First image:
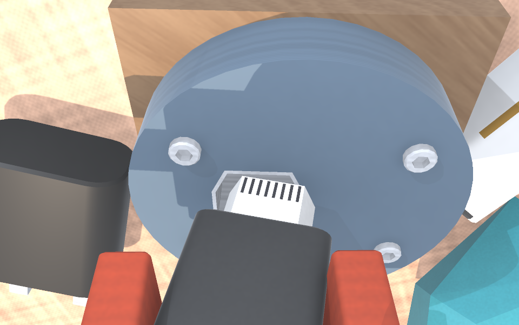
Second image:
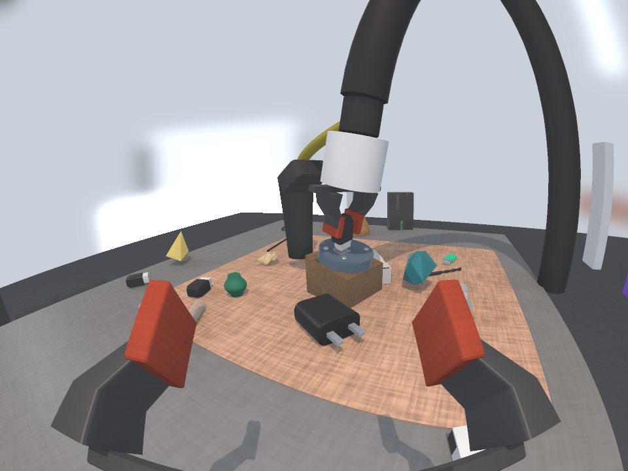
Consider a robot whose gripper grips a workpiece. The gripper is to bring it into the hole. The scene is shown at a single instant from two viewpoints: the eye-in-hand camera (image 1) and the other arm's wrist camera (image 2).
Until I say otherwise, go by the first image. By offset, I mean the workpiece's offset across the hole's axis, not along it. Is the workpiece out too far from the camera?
No
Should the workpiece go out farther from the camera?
Yes
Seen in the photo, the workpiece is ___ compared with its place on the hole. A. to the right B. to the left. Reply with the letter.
A
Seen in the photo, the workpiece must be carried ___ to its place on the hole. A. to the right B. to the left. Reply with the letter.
B
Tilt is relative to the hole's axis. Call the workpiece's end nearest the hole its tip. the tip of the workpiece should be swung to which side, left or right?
left
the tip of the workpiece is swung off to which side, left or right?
right
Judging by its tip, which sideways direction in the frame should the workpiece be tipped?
Left
